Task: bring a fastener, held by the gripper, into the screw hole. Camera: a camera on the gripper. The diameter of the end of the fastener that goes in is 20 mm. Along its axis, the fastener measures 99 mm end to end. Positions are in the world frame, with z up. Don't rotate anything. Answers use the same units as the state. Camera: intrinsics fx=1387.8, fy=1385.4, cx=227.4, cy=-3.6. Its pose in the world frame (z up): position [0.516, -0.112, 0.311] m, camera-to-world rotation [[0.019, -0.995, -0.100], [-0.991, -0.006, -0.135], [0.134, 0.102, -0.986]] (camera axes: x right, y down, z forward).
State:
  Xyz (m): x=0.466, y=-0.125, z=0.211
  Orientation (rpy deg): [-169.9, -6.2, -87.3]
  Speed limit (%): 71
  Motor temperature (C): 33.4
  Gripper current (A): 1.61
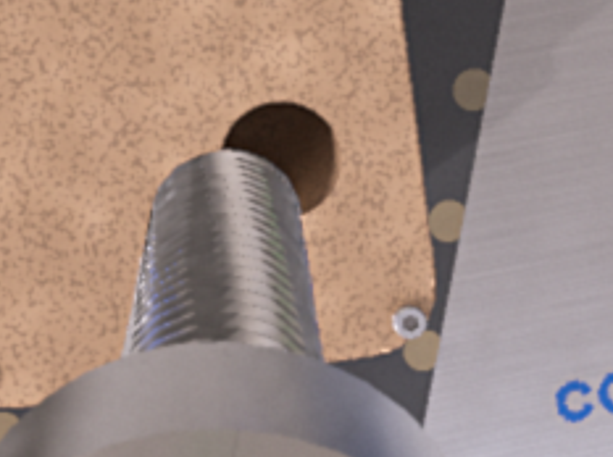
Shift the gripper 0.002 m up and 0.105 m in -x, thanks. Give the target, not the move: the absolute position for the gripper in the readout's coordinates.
x=0.361, y=-0.125, z=0.213
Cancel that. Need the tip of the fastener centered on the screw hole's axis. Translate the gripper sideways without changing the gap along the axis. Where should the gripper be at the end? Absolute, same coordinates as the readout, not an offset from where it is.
x=0.462, y=-0.135, z=0.212
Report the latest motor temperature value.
33.4 C
